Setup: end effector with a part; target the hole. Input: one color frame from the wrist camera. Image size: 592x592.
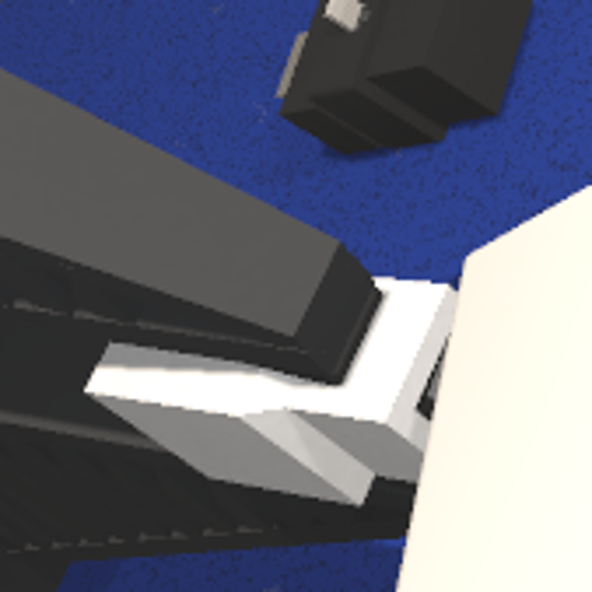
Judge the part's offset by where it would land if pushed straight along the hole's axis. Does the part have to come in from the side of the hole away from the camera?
No
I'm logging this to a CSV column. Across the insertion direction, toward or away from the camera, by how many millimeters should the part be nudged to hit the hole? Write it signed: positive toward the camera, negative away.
-3.4
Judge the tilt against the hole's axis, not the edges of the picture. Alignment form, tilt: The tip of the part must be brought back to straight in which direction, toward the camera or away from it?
The tip must be brought back 7° toward the camera.
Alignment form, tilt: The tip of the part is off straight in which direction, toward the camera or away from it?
The tip is off straight by 7° away from the camera.
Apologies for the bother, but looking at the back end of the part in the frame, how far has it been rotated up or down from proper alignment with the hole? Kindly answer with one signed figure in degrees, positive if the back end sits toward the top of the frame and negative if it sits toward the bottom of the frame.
+8°
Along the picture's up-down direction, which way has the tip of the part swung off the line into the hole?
Downward
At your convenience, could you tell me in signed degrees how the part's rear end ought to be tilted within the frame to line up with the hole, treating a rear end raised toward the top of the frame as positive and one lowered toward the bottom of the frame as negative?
-8°
